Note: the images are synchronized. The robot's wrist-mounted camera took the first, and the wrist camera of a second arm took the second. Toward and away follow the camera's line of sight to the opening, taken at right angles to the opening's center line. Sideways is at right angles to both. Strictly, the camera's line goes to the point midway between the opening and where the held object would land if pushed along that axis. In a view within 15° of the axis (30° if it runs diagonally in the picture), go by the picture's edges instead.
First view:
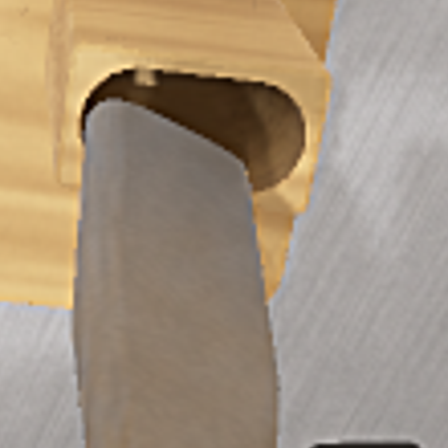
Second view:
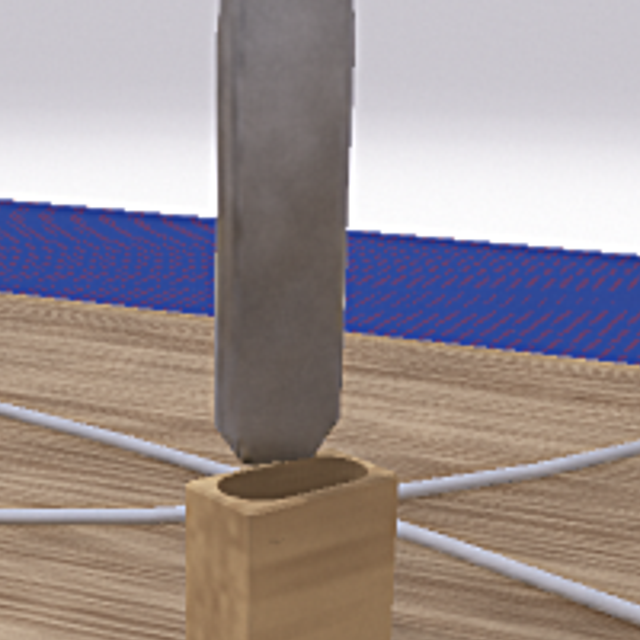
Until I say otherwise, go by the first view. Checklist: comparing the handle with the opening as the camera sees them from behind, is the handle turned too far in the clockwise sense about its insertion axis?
Yes

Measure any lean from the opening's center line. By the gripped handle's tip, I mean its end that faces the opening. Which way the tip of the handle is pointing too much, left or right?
It points too much to the right.

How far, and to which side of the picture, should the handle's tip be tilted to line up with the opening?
5° to the left

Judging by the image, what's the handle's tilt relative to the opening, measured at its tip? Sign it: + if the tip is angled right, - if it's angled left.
5°

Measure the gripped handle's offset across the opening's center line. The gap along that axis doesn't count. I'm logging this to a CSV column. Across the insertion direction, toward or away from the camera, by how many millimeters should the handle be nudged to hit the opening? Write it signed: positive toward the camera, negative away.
-1.0

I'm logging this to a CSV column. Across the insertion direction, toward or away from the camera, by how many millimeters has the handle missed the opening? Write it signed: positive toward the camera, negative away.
1.0

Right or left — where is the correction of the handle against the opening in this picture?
Right

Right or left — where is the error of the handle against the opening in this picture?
Left

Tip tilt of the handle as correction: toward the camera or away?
As correction, the tip should be tilted 2° away from the camera.

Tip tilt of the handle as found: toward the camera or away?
As found, the tip is tilted 2° toward the camera.
